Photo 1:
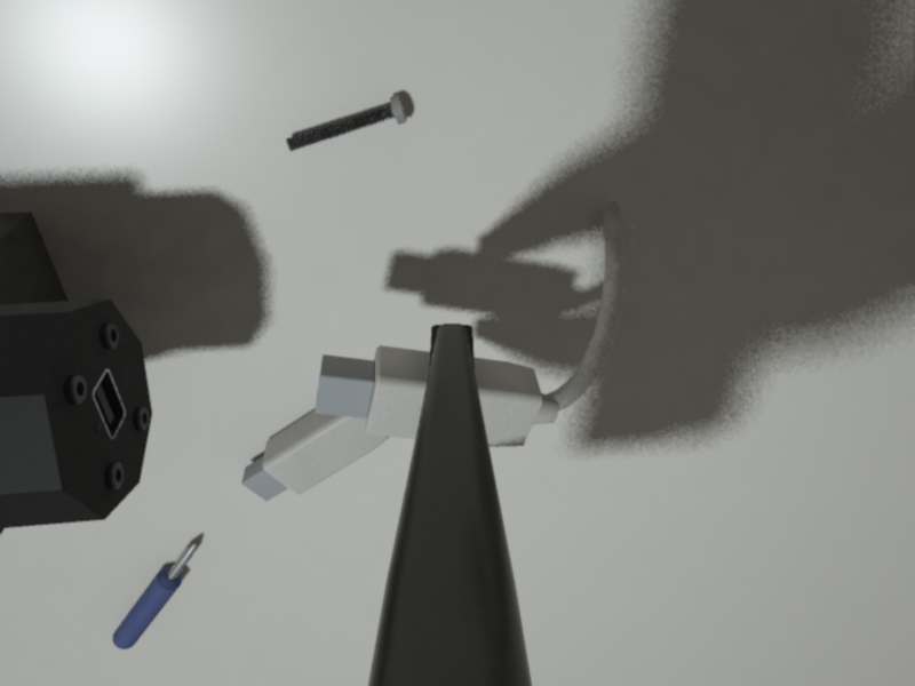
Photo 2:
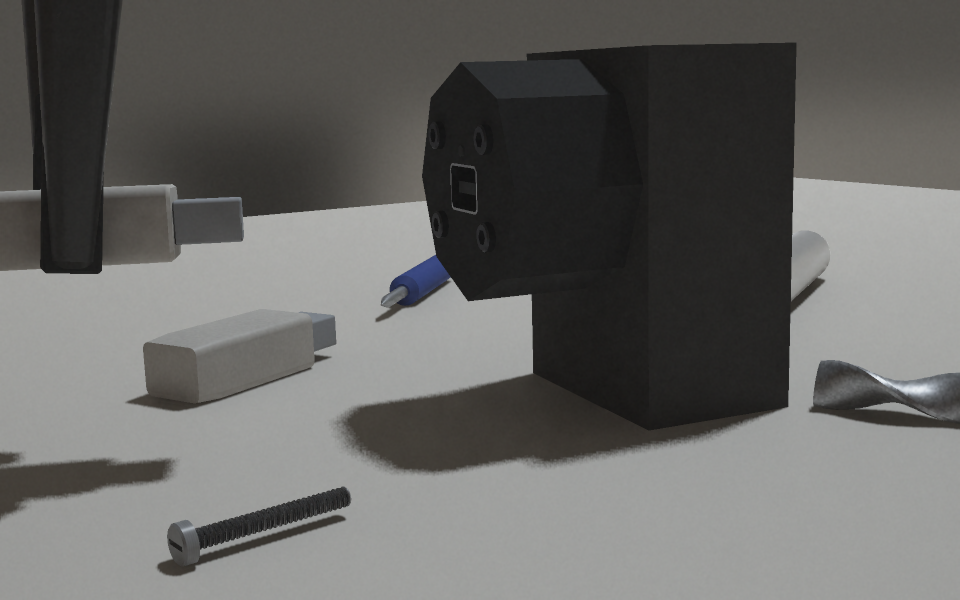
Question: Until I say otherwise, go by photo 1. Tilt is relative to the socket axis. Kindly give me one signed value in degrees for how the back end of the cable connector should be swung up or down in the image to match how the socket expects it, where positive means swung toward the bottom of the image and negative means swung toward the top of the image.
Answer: -10°
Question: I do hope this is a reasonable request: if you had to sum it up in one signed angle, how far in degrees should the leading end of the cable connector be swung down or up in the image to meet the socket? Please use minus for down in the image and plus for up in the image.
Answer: -10°
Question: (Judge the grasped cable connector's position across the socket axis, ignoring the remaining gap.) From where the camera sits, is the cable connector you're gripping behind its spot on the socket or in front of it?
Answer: Behind
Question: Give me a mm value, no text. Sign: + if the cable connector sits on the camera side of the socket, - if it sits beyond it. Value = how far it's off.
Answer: -2
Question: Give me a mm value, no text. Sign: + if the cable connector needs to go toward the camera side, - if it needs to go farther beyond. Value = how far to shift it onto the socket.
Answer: 2
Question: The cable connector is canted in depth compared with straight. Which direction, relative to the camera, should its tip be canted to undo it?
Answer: Away from the camera
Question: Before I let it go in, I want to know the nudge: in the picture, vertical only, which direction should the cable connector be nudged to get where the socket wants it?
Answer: Down
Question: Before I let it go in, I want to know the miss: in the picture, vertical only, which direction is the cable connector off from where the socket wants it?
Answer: Up
